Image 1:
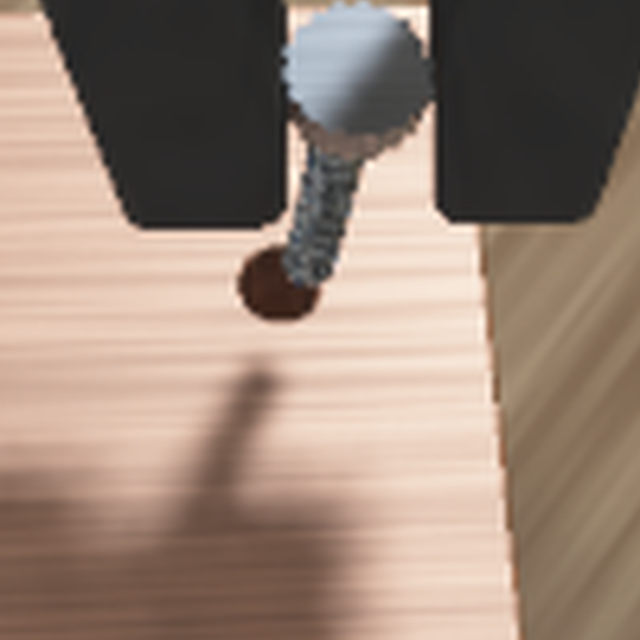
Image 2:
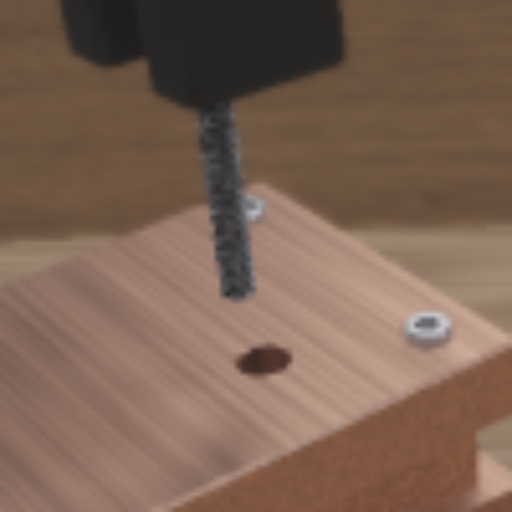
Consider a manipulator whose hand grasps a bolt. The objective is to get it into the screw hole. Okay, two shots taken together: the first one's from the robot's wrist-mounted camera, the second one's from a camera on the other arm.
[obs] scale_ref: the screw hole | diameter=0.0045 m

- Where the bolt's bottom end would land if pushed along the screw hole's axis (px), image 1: (296, 316)
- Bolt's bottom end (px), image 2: (238, 292)
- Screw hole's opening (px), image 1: (280, 283)
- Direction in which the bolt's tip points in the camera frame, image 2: [0.06, 0.78, 0.62]

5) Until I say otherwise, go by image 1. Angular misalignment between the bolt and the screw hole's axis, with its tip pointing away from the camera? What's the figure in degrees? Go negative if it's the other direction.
0.7
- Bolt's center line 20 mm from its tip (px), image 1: (349, 104)
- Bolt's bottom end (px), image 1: (309, 262)

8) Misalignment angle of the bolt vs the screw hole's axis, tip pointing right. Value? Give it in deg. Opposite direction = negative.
-0.6
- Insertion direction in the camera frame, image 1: [-0.11, 0.47, 0.88]
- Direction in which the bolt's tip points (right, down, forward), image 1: [-0.12, 0.46, 0.88]
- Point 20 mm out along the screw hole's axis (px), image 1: (312, 131)

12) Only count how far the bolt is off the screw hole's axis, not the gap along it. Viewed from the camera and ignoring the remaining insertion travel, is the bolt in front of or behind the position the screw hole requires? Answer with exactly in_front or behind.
in_front

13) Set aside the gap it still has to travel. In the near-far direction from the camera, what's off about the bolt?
It's too near the camera.

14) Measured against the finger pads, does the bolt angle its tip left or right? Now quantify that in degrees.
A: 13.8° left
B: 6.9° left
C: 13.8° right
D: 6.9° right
B
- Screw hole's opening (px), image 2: (263, 359)
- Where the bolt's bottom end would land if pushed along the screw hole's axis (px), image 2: (248, 372)

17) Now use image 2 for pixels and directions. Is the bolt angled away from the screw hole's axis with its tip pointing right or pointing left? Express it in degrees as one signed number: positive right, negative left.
0.5

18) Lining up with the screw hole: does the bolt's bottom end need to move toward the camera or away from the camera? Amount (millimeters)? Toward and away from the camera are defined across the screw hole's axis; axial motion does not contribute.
Away, 1.7 mm

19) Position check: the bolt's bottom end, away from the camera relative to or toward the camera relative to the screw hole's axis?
Toward

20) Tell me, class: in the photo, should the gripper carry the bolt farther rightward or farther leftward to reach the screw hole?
It should carry it farther rightward.

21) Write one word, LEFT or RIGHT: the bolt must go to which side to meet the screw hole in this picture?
RIGHT
